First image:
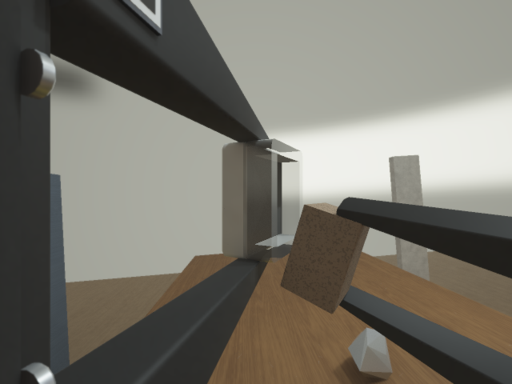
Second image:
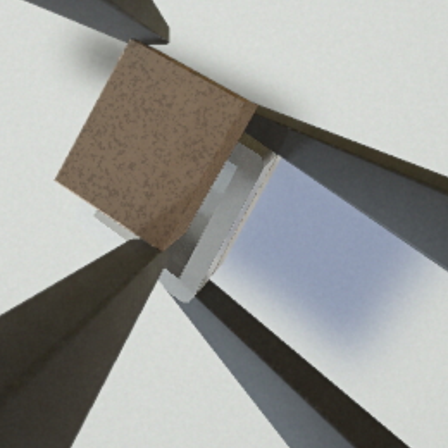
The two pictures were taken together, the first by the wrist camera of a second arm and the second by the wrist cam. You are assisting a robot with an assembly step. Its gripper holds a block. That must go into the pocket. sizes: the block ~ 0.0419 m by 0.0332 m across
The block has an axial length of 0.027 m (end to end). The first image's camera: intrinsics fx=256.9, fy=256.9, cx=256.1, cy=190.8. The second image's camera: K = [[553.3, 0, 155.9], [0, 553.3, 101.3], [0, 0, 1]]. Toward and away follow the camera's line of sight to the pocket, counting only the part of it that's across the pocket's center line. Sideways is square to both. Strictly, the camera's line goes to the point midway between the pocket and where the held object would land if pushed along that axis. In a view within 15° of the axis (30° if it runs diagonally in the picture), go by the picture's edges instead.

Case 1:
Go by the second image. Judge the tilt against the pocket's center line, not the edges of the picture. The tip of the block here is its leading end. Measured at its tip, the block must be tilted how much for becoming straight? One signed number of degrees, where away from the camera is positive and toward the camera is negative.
-17°
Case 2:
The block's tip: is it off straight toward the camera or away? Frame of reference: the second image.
Away, by 17°.
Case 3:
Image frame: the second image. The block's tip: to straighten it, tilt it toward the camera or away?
Toward, by 17°.
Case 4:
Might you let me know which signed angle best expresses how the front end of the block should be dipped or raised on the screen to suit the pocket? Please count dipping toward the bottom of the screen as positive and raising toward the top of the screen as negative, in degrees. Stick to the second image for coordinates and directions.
-4°
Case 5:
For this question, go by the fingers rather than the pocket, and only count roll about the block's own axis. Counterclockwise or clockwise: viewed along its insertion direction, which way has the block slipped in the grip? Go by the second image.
It has slipped clockwise in the grip.
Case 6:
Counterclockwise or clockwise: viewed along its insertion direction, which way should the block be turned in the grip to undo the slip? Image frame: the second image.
It should be turned counterclockwise in the grip.
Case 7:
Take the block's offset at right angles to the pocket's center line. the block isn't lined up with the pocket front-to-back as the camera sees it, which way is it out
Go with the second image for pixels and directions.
forward, toward the camera
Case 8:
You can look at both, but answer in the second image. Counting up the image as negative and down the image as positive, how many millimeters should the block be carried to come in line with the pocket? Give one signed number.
+11.7 mm
